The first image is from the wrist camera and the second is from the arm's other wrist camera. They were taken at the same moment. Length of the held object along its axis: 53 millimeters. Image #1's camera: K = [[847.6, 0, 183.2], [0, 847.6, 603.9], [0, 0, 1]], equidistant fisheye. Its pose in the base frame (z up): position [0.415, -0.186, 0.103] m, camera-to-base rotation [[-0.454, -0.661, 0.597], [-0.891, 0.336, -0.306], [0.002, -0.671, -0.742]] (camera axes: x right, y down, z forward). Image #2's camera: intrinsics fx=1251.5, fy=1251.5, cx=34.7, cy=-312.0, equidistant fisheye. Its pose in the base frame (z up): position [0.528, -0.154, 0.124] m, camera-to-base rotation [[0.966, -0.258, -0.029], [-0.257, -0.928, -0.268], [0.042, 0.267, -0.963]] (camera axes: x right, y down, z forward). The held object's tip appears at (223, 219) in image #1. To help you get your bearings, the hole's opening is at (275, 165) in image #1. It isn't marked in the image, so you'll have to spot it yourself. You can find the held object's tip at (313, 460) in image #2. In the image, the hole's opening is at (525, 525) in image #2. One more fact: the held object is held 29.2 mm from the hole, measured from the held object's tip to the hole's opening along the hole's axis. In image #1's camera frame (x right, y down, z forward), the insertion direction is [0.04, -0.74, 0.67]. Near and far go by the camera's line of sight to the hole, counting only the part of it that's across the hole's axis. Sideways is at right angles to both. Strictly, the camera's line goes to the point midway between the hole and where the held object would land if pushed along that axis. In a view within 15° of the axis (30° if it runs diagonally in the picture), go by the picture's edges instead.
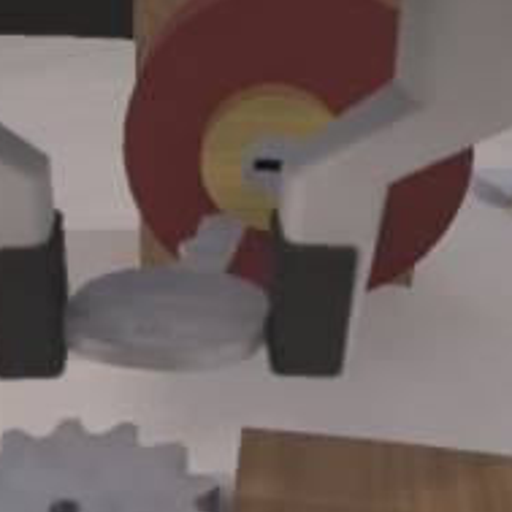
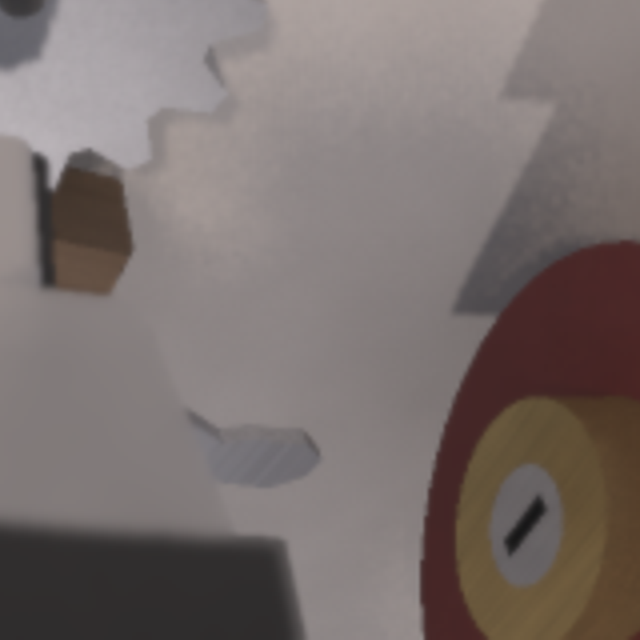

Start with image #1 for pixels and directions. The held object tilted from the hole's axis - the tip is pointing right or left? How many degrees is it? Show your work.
Tip at (223, 219)
50 mm back along its center line: (147, 348)
If it were straight, that would be at (223, 377)
The difference has a component of 72.4 px left
At about 8.53 px/mm, that's 72.4 / 8.53 = 8.5 mm
Its tail end leans asin(8.5 / 50) = 10° that way, so its tip points right
So: Right, 10°

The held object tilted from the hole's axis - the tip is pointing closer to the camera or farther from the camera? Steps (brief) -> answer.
Tip at (223, 219)
50 mm back along its center line: (147, 348)
If it were straight, that would be at (223, 377)
The difference has a component of 30.3 px closer to the camera
At about 7.24 px/mm, that's 30.3 / 7.24 = 4.2 mm
Its tail end leans asin(4.2 / 50) = 5° that way, so its tip points farther from the camera
So: Farther
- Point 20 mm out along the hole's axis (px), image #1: (281, 199)
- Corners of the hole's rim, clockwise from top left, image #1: (254, 158), (298, 160), (297, 172), (253, 170)
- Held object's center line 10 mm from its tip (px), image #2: (223, 447)
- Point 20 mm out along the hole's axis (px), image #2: (359, 528)
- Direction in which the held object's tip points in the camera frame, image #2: [0.90, 0.38, 0.21]
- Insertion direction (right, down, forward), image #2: [0.97, 0.23, 0.11]
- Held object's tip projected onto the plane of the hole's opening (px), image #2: (567, 461)
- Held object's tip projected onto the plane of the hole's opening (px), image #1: (223, 166)
